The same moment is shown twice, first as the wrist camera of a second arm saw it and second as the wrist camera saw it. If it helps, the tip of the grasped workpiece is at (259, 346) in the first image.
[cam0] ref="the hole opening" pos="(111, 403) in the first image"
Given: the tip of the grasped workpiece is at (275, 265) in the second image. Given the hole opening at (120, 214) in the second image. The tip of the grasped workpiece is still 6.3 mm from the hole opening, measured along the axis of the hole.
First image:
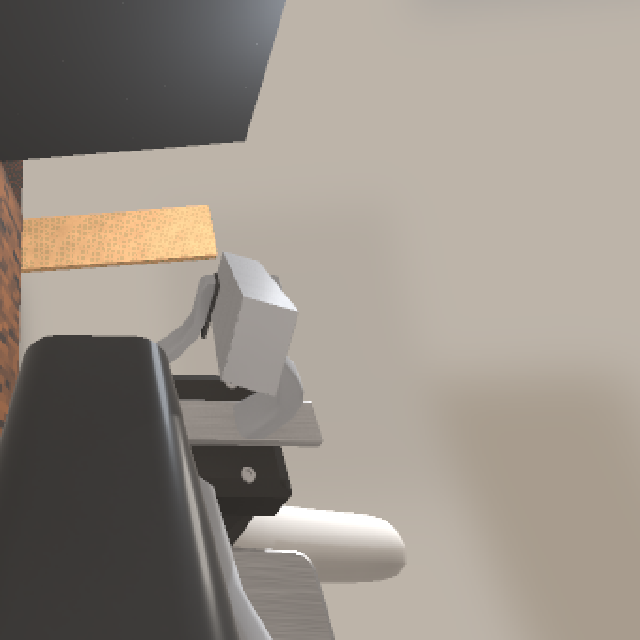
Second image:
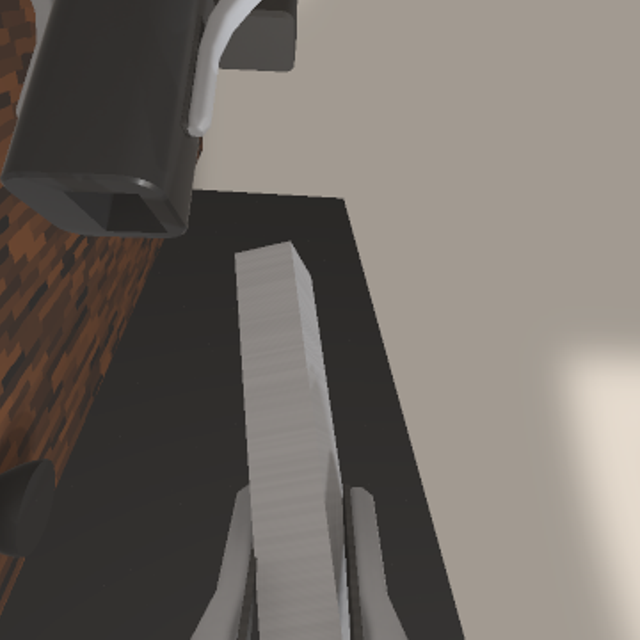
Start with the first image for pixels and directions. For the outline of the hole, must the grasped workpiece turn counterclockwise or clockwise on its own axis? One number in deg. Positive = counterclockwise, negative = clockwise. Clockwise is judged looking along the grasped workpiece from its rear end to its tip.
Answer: -12.3
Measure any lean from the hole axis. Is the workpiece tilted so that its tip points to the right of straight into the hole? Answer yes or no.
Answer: no
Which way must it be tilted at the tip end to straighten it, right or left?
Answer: right
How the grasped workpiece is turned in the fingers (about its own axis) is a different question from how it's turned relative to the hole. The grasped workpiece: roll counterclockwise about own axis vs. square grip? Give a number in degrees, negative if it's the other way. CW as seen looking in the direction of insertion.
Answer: 13.1
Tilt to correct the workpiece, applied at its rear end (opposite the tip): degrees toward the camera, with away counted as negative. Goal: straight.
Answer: 11.4°
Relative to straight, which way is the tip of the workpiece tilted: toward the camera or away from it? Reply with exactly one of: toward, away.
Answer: toward
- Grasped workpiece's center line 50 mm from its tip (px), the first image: (235, 288)
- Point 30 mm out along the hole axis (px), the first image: (108, 327)
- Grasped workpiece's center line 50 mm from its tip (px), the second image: (311, 589)
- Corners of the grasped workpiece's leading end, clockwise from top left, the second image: (234, 253), (290, 240), (310, 276), (262, 286)
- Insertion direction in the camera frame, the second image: [0.03, -0.93, 0.38]
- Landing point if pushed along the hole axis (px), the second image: (277, 234)
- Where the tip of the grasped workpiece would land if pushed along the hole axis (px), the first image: (270, 364)
